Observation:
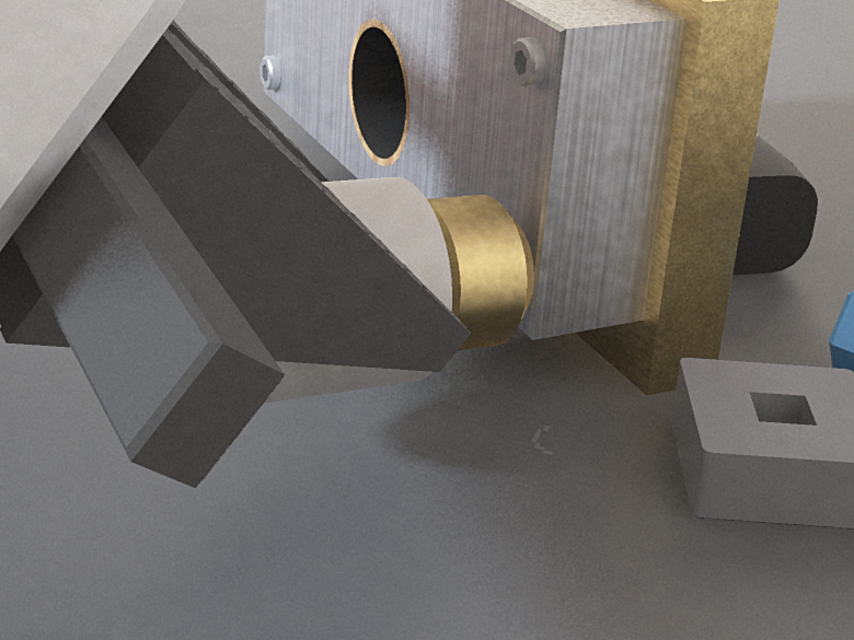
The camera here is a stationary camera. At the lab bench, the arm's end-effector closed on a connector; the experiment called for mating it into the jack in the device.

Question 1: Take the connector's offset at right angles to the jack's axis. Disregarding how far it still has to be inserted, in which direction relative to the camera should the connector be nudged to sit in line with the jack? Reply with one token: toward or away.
away
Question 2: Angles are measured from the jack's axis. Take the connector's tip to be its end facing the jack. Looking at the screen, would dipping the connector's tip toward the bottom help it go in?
No
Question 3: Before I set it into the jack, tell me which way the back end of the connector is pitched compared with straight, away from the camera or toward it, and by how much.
Toward the camera by 3°
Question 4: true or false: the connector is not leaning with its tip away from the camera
false
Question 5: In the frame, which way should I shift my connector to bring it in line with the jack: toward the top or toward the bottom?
top
